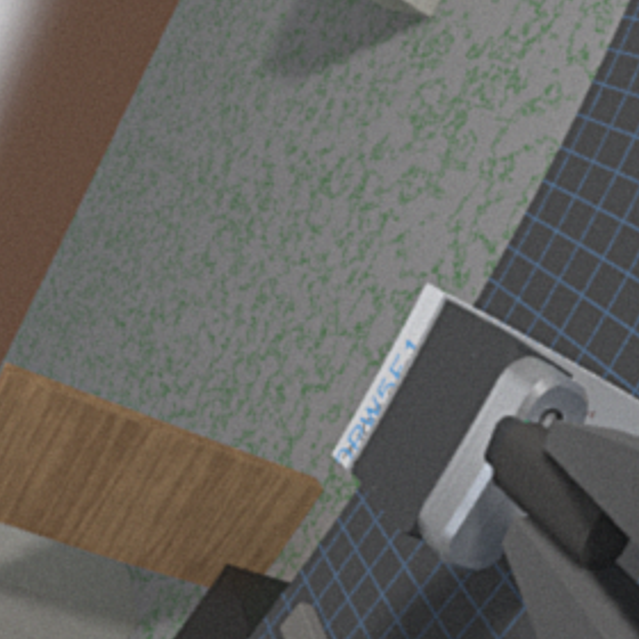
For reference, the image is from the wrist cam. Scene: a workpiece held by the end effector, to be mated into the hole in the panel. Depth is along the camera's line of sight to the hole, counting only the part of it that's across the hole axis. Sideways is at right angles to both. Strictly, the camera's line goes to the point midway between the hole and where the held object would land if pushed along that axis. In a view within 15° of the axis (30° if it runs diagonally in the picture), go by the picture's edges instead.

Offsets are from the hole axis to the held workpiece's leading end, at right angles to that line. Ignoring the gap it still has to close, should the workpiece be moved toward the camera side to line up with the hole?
No
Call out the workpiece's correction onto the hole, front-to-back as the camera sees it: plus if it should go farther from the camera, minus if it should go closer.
+15.2 mm
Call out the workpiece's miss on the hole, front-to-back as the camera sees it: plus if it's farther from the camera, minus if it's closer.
-15.2 mm
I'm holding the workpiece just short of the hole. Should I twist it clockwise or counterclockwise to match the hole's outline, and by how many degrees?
Clockwise, 13 degrees.
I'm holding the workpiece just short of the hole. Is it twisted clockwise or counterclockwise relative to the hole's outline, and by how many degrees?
Counterclockwise, 13 degrees.
